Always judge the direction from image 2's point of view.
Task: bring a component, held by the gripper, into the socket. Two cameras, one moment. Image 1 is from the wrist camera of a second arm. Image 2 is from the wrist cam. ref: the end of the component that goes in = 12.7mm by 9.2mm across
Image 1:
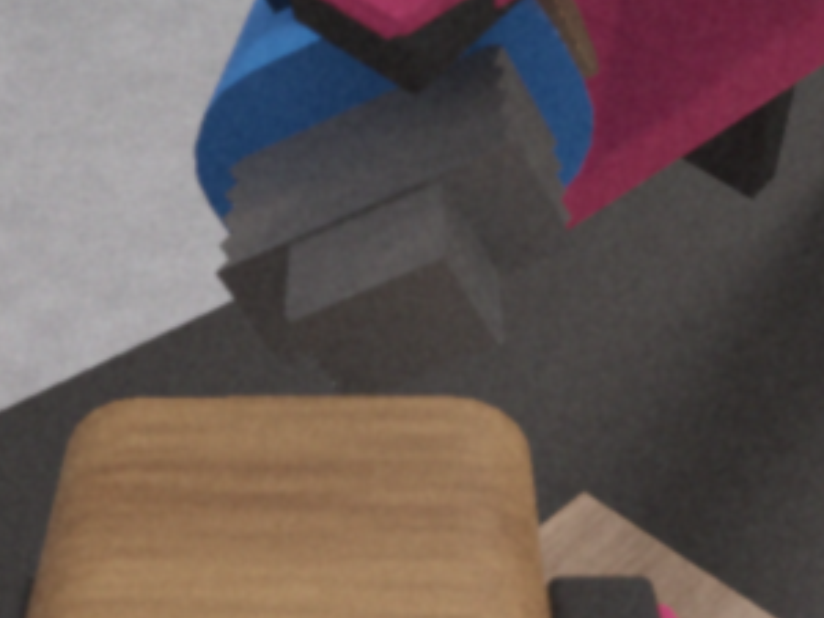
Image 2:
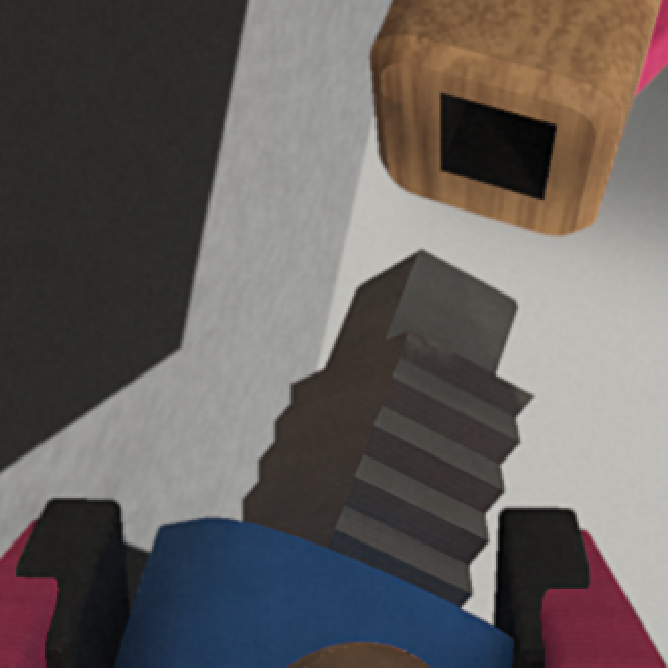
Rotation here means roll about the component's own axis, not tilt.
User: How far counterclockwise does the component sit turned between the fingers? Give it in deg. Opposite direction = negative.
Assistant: -25
